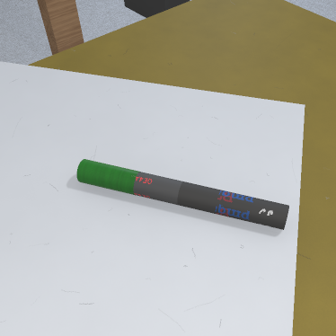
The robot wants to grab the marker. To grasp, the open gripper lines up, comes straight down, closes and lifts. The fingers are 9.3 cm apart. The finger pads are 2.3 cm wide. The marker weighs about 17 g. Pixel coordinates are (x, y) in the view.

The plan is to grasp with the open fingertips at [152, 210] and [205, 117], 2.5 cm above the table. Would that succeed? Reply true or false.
false
